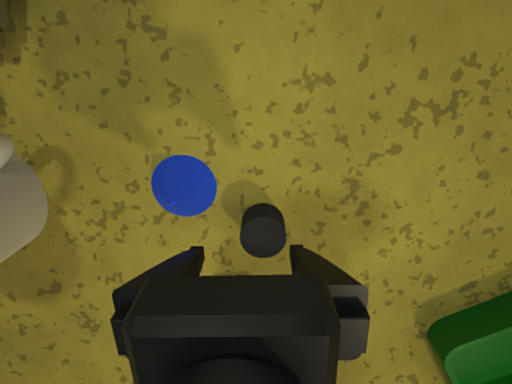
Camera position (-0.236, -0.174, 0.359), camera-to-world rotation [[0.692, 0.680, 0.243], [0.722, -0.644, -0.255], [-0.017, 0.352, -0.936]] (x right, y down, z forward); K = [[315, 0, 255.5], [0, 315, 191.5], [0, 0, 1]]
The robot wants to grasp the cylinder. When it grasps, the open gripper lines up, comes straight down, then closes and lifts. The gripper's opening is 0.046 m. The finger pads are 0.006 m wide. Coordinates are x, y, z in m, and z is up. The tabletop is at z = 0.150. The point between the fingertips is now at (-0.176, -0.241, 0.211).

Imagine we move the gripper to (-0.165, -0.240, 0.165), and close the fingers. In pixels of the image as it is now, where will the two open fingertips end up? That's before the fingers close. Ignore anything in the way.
(228, 225) and (295, 224)

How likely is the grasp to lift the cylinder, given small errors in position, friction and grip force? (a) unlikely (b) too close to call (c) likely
c

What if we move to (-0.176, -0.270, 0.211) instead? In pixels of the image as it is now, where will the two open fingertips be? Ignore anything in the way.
(169, 282) and (251, 281)

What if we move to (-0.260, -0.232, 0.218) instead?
(79, 130) and (180, 127)

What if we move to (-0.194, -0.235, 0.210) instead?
(187, 222) and (275, 220)

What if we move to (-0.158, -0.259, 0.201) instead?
(209, 280) and (286, 279)
